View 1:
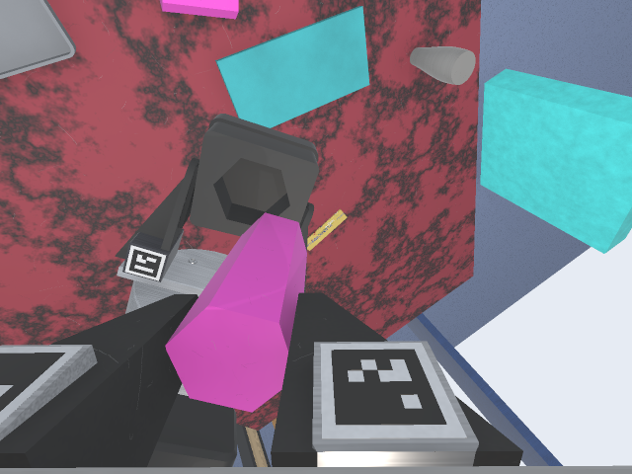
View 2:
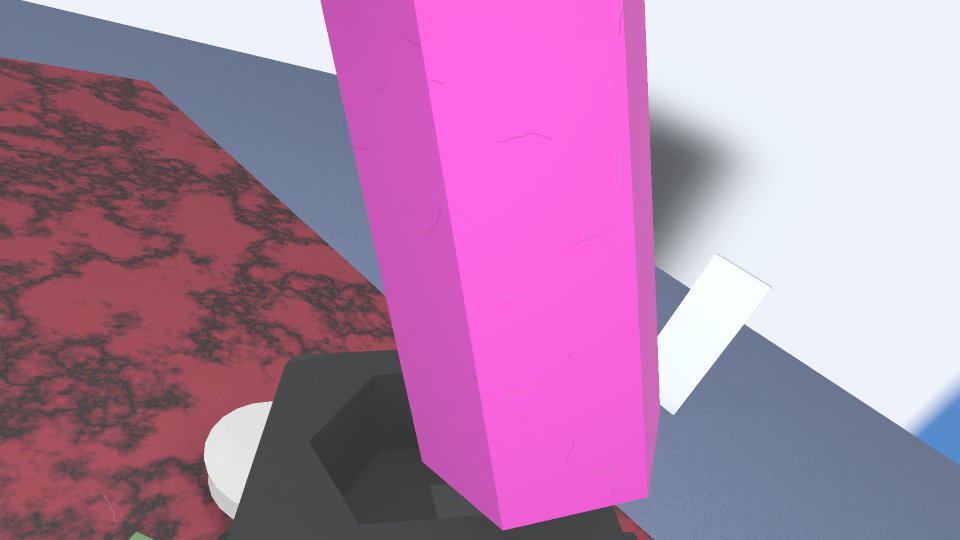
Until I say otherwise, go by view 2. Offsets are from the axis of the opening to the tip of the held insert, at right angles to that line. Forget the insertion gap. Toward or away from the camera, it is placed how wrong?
Too much toward the camera
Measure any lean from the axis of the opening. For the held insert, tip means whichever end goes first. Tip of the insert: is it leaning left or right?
Right.
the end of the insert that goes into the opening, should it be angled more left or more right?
left
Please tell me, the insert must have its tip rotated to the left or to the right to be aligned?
To the left.
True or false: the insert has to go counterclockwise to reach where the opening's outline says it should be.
False.
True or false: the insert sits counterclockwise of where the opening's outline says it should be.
True.
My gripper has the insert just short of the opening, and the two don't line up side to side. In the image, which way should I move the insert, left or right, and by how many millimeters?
Left, 15 mm
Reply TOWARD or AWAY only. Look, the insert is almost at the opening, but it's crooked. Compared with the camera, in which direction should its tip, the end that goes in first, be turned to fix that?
AWAY
